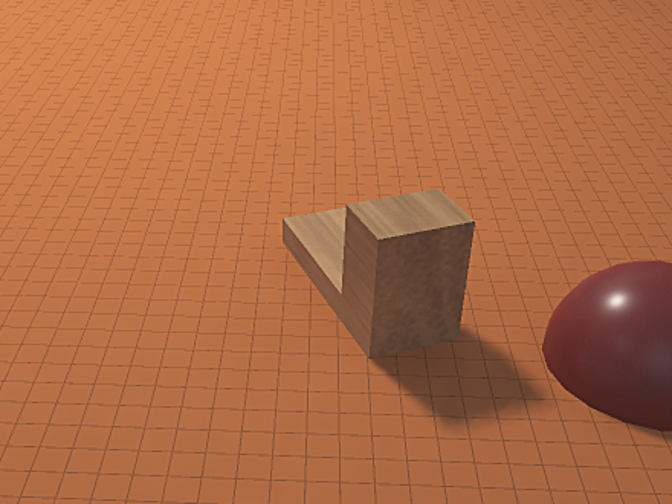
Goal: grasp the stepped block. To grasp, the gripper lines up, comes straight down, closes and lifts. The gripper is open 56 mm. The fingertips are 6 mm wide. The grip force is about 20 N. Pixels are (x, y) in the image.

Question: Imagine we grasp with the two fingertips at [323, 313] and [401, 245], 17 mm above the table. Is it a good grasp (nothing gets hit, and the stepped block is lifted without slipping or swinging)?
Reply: No.
